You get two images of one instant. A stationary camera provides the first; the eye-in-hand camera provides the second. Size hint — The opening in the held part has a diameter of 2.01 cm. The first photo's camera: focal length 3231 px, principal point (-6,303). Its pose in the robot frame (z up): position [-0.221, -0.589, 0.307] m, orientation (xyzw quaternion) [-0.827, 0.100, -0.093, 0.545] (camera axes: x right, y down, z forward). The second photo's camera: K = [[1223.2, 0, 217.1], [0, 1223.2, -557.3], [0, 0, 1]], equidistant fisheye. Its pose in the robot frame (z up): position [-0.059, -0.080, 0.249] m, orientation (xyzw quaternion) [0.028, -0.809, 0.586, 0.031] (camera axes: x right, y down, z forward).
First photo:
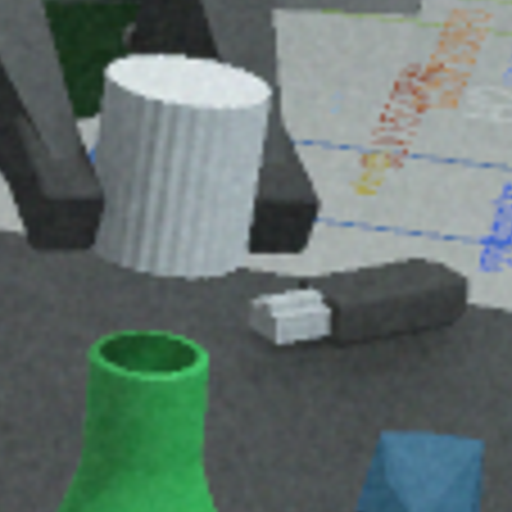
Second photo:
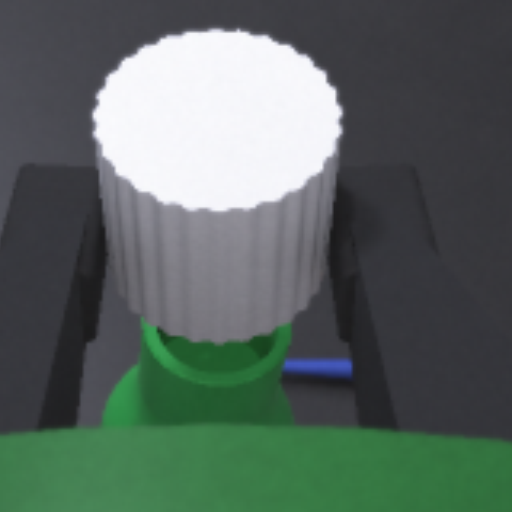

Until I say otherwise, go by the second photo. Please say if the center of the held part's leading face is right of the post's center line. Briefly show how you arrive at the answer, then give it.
Bottom at (217,255), post at (217,323)
Gap along the axis ≈ 17.0 mm
Pushed straight on, it lands at (206,326)
Its miss has a component of 11.0 px left
Scale that way ≈ 8.2 px/mm
Offset = 11.0 / 8.2 = 1.3 mm
Answer: no
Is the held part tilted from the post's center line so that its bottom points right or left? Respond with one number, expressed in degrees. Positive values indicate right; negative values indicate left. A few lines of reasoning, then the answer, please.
Bottom at (217,255)
20 mm back along its center line: (217,153)
If it were straight, that would be at (233,152)
The difference has a component of 15.7 px left
At about 9.8 px/mm, that's 15.7 / 9.8 = 1.6 mm
Its back end leans asin(1.6 / 20) = 5° that way, so its bottom points right
Answer: 5
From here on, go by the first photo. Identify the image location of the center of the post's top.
(149,353)
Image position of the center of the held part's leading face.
(164,248)
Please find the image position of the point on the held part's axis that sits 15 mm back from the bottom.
(178,154)
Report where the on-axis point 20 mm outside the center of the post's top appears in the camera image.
(157,231)
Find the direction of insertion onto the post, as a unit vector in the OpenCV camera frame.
[-0.04, 0.92, 0.39]
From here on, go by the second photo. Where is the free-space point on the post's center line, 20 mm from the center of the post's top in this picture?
(232,238)
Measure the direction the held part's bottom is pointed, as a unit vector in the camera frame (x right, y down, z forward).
[0.00, 0.95, 0.32]
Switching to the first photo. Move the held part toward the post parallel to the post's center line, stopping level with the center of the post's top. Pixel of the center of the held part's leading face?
(156,351)
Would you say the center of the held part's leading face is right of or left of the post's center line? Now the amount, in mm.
1.2 mm right
